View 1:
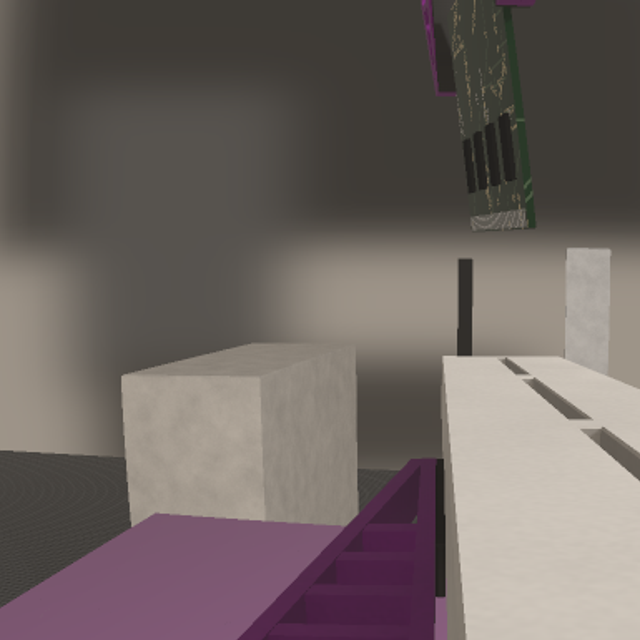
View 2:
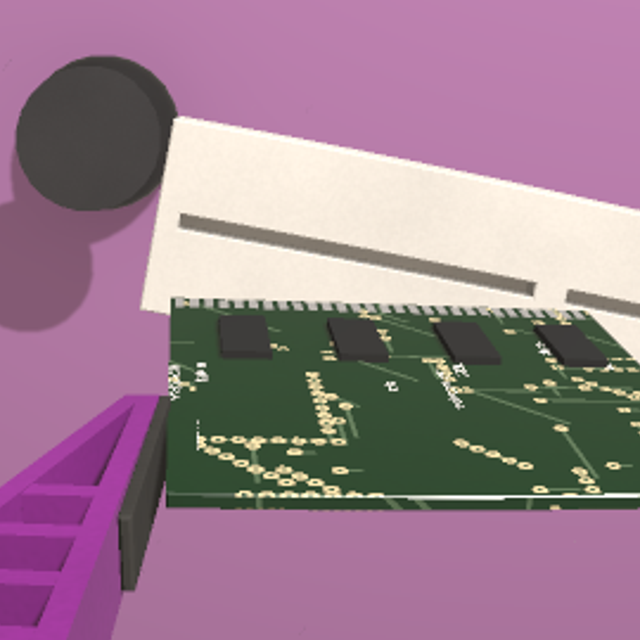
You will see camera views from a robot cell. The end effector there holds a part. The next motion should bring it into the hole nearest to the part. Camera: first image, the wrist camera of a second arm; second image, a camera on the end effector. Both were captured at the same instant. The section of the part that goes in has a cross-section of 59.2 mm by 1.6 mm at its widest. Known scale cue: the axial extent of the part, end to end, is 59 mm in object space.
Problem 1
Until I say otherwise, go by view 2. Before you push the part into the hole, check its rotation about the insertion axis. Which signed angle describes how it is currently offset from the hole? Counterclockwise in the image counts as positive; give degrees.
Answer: +8°
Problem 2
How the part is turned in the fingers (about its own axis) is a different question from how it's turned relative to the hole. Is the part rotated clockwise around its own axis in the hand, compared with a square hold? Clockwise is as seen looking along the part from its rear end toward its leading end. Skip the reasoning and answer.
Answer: Yes
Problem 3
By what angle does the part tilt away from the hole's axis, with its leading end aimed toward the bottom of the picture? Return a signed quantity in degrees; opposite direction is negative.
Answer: -7
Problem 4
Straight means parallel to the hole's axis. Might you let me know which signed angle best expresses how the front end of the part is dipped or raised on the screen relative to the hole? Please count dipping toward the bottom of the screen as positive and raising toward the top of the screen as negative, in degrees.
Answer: -7°
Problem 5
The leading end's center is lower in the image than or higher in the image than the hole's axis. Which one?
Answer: Lower
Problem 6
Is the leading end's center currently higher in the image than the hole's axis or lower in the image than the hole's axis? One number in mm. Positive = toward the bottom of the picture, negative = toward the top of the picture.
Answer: 3
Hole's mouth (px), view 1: [510, 364]
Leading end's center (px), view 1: [499, 230]
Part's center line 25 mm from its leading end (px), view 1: [487, 122]
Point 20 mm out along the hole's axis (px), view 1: [510, 277]
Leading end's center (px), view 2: [384, 309]
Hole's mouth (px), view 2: [359, 256]
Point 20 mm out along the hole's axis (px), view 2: [369, 275]
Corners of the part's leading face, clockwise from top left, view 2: [177, 297], [580, 310], [578, 320], [177, 308]
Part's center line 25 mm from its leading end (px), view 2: [418, 374]
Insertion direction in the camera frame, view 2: [-0.03, -0.21, 0.98]
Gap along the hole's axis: 31 mm
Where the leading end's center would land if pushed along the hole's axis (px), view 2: [367, 274]
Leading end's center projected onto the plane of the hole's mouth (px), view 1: [499, 365]
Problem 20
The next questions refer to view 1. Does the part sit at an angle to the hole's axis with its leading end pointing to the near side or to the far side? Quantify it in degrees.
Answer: 6° to the far side
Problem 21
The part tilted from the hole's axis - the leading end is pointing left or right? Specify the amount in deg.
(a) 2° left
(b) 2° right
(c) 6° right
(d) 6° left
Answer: c
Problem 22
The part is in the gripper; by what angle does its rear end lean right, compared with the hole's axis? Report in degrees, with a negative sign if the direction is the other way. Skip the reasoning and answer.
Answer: -6
